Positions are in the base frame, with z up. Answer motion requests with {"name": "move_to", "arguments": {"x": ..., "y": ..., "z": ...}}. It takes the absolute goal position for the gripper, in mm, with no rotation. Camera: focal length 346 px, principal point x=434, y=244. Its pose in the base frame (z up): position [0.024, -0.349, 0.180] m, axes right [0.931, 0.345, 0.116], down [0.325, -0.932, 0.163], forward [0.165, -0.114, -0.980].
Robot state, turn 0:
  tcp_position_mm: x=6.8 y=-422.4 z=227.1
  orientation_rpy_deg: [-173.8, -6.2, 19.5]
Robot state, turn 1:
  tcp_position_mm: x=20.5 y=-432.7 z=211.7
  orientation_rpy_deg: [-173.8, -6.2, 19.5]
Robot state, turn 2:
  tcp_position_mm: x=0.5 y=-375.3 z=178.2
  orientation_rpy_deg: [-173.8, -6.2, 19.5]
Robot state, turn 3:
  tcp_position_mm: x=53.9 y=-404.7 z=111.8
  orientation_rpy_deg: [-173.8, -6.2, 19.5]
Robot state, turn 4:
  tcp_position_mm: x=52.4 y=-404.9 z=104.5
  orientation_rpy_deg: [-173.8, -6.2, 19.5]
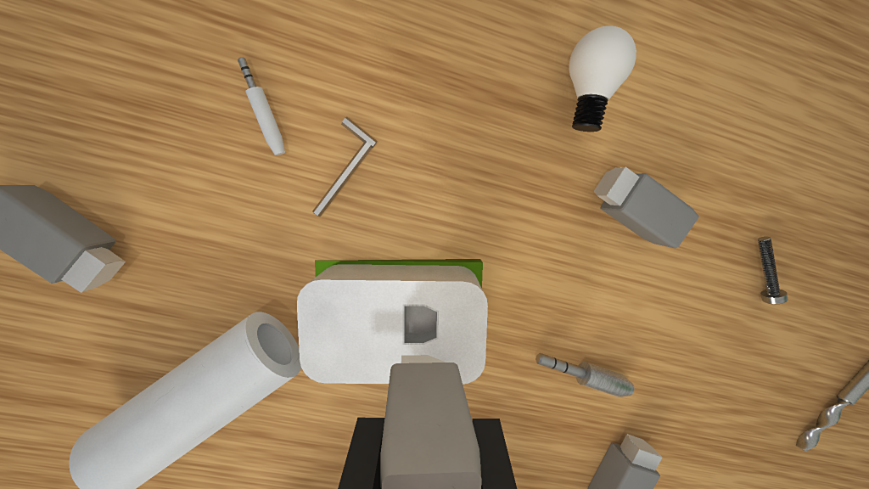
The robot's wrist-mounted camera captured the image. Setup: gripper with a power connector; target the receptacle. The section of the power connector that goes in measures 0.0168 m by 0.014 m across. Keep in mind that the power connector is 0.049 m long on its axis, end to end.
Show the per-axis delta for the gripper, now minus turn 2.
x=51.9 y=-29.6 z=-73.7

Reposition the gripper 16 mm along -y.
{"name": "move_to", "arguments": {"x": 52.4, "y": -420.9, "z": 104.5}}

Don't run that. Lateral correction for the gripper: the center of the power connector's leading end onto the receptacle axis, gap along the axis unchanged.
{"name": "move_to", "arguments": {"x": 49.7, "y": -403.8, "z": 104.3}}
